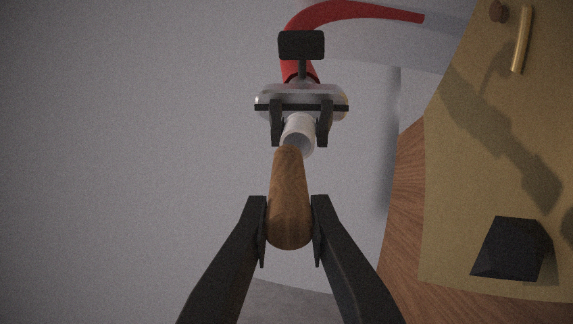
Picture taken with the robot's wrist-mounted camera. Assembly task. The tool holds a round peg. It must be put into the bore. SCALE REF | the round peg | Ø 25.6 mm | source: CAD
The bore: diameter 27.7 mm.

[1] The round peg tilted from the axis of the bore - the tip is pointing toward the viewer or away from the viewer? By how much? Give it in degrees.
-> away, 9°

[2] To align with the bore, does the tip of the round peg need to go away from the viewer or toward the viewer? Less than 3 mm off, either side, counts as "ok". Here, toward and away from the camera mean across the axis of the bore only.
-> ok

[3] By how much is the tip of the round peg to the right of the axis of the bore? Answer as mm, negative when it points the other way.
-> -6

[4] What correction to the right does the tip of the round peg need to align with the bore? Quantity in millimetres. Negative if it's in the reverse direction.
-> +6

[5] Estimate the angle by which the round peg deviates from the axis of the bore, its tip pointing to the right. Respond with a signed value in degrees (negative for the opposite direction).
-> -6

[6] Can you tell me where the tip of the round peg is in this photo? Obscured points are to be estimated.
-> (288, 156)

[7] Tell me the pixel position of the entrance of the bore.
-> (296, 145)

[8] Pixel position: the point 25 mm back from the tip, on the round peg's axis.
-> (288, 168)

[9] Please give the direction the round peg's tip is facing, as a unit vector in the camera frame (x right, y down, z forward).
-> [0.00, -0.39, 0.92]

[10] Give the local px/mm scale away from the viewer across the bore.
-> 0.9

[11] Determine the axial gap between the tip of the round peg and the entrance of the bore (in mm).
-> 23 mm

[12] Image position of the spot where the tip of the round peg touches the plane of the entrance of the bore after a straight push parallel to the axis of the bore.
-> (290, 145)
